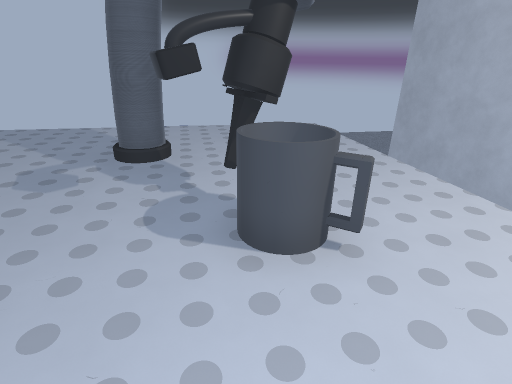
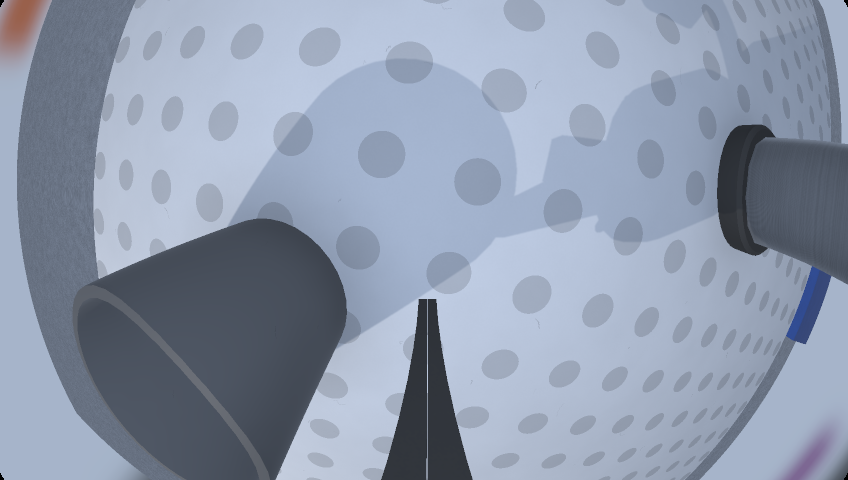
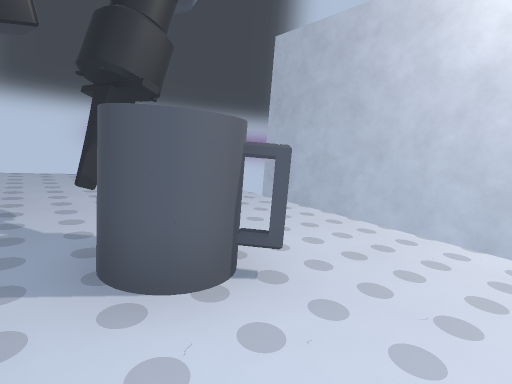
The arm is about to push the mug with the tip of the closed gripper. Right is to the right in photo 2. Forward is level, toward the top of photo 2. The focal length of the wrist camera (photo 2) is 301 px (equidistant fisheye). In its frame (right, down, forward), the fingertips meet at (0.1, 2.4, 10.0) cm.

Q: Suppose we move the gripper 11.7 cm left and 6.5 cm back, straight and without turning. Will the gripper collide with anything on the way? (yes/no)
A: yes

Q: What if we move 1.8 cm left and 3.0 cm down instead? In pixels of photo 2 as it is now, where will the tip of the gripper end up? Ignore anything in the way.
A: (385, 278)

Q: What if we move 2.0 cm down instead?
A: (427, 287)
